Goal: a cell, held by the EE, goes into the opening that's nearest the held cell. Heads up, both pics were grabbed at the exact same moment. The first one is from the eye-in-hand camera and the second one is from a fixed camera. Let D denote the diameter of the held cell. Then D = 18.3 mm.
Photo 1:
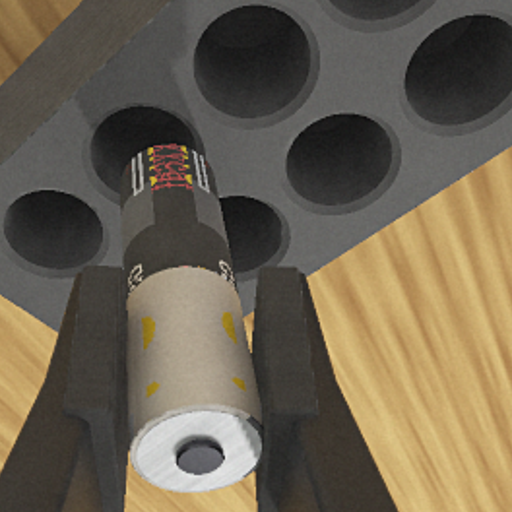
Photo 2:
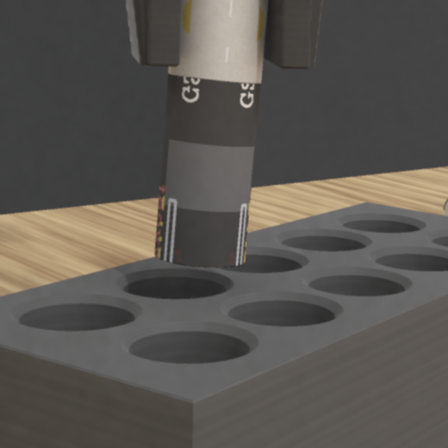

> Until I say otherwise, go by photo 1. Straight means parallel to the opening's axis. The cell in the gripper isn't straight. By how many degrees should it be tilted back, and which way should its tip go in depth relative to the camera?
3°, tip toward the camera
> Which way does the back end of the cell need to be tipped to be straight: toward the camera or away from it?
The back end needs to be tipped away from the camera.
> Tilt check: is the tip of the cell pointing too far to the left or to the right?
left
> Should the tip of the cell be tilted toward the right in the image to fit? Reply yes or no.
yes
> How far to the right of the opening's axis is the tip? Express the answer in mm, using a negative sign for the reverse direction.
4.8
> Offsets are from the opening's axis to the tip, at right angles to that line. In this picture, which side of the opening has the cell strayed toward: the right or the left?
It has strayed toward the right.
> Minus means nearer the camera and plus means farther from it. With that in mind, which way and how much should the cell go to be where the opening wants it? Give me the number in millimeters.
-2.1 mm
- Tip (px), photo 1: (167,186)
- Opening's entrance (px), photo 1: (143,159)
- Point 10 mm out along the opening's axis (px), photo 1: (142,189)
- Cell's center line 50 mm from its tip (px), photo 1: (189,372)
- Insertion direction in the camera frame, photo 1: [-0.02, -0.73, 0.68]
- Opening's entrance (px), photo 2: (175,283)
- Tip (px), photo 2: (199,259)
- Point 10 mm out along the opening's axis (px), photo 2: (175,235)
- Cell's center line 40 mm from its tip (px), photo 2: (216,62)
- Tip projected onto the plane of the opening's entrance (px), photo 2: (199,285)
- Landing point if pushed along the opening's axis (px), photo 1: (168,170)
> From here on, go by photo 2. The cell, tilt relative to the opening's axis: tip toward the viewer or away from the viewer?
Toward
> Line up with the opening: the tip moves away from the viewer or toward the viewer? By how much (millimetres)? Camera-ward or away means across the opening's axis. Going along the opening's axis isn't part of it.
Away, 1.8 mm
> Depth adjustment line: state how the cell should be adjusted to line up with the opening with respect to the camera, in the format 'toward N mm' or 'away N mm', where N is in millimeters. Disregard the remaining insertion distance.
away 1.8 mm
